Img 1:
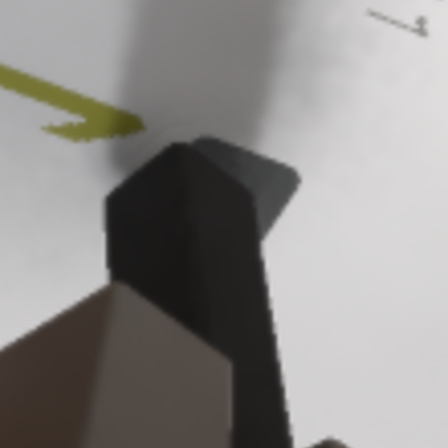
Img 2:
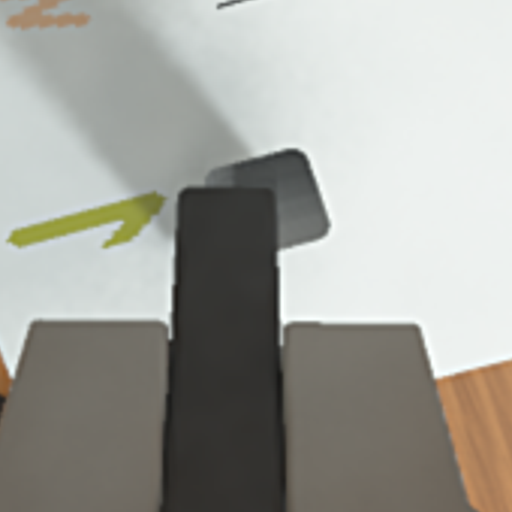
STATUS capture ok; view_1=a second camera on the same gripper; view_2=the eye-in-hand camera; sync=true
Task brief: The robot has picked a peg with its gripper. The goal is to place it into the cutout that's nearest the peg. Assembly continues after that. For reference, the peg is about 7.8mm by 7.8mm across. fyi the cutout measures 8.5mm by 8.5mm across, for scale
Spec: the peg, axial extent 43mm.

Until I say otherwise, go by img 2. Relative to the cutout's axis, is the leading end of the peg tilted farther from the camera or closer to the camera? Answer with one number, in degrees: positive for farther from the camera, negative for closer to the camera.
-2
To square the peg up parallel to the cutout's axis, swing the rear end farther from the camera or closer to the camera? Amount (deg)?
Closer, 2°
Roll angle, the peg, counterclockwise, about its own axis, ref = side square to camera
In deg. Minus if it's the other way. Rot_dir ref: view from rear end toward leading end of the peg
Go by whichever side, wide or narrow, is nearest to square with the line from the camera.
0
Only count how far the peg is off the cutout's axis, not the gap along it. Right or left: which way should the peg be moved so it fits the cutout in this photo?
right
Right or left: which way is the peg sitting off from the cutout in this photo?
left
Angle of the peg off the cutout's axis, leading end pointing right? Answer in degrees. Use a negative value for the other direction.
-1
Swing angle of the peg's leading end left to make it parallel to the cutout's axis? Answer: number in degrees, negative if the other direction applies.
-1
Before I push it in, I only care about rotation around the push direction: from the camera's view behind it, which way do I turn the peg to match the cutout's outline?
Counterclockwise
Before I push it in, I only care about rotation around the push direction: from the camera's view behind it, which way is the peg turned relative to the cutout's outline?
Clockwise
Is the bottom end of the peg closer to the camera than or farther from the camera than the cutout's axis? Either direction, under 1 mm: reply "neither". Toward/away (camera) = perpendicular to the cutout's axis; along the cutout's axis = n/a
Farther
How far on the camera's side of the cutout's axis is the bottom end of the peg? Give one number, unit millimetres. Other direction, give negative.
-1.5
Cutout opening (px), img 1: (223, 197)
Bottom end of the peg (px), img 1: (178, 200)
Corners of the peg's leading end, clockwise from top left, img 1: (96, 202), (179, 136), (260, 199), (177, 262)
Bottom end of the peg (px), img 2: (226, 230)
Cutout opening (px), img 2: (267, 204)
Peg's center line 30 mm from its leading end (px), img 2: (223, 485)
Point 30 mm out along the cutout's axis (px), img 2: (264, 438)
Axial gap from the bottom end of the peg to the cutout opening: 1.6 mm
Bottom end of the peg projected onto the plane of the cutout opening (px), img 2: (227, 219)
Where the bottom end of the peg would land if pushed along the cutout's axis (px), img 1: (176, 184)
